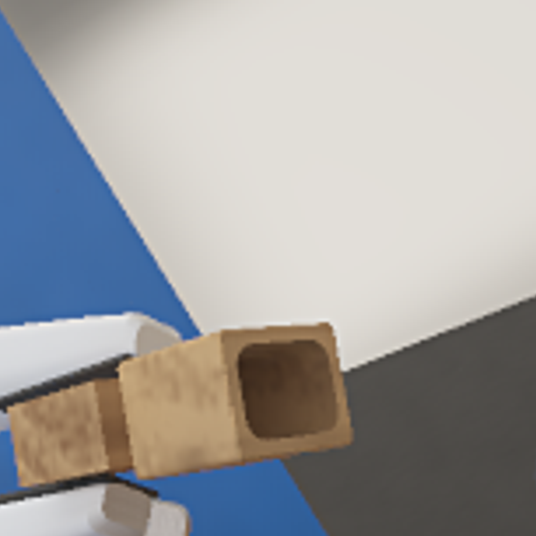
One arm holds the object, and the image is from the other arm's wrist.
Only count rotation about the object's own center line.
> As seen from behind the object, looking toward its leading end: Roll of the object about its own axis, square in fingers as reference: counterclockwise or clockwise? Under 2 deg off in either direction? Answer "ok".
Clockwise
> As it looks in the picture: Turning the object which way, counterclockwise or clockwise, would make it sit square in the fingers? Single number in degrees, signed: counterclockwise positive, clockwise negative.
-25
